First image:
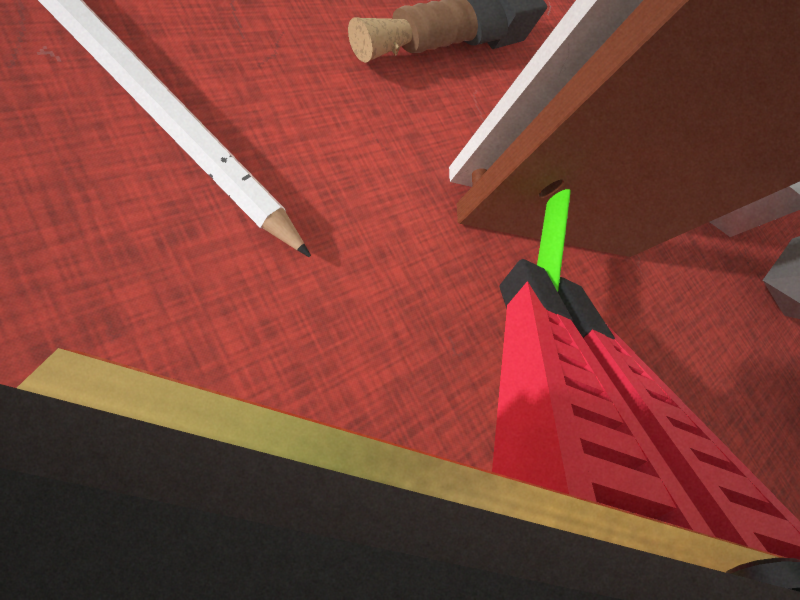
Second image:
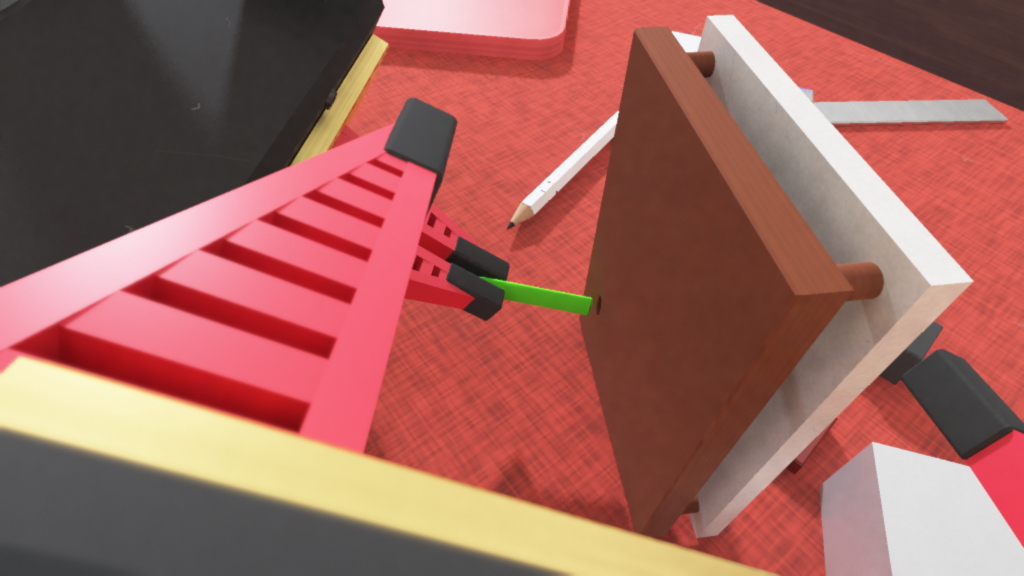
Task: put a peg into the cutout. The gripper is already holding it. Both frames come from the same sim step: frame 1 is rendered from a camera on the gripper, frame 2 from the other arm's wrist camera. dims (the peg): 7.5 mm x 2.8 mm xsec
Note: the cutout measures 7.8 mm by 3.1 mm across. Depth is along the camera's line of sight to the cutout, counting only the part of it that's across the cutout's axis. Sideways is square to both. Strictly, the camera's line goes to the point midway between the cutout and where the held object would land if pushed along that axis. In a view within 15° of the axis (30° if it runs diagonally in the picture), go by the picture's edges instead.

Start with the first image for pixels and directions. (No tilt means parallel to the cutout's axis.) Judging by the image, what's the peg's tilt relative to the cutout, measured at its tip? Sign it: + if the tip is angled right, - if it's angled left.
11°

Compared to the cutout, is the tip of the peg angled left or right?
Right.

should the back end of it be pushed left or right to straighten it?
right

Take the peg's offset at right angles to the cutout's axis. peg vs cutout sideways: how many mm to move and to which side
2 mm, left

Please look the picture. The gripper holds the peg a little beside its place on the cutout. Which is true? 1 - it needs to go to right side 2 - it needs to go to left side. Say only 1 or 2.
2

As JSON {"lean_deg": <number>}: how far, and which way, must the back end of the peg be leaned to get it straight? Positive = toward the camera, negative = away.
{"lean_deg": -15}
